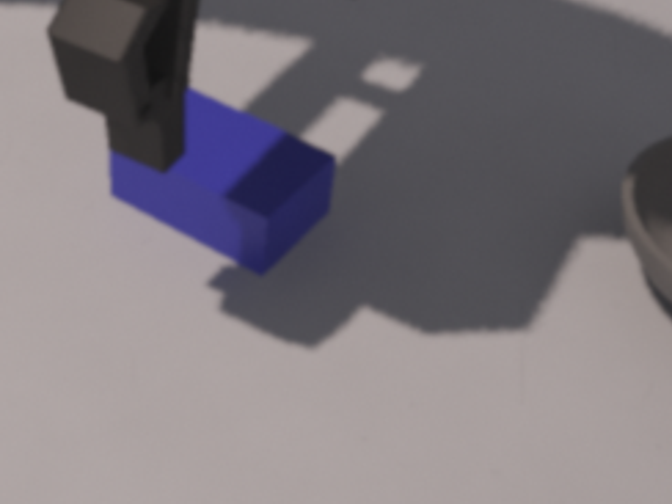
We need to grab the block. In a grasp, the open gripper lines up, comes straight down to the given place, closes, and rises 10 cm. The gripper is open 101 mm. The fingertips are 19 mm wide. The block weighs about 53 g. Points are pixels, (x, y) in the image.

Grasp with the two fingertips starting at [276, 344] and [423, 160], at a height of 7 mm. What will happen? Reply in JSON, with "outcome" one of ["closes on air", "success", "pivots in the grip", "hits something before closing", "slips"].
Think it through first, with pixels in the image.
Way in: clear.
Between the pads: nothing. They close 8 mm to the side of it.
Answer: {"outcome": "closes on air"}
